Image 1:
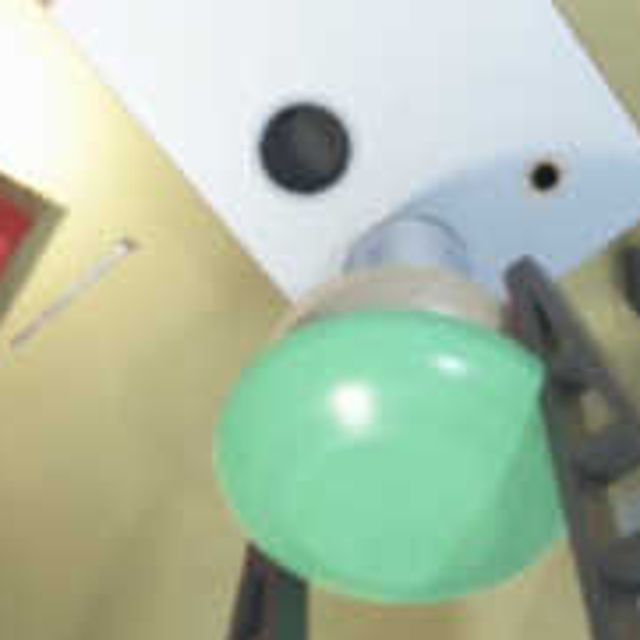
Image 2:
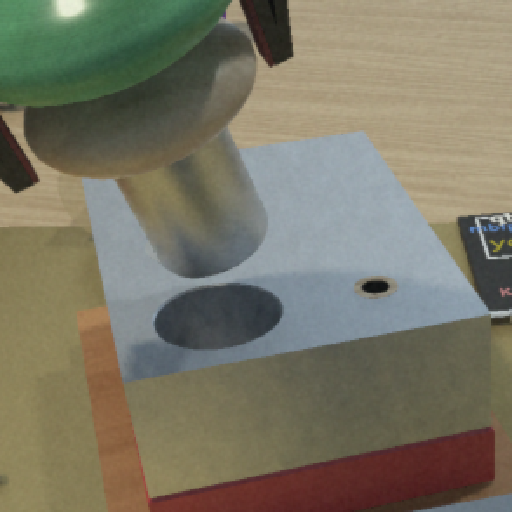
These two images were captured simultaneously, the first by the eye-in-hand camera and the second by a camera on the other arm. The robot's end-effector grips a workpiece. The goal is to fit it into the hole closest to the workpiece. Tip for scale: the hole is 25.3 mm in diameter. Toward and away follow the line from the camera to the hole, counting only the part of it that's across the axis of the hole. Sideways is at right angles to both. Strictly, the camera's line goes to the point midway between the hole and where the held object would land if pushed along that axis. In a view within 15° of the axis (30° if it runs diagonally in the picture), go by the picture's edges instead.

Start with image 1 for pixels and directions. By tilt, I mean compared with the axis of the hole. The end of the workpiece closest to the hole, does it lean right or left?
It leans right.

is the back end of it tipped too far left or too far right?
left

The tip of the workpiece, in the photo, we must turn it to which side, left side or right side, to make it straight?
left

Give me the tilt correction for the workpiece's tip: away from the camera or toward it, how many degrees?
Away from the camera, 11°

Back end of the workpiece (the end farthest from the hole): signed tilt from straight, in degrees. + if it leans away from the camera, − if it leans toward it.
11°

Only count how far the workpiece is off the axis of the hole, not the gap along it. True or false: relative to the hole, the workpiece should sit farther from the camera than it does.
True

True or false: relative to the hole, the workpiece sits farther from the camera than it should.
False

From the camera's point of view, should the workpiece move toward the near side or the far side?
Toward the far side.
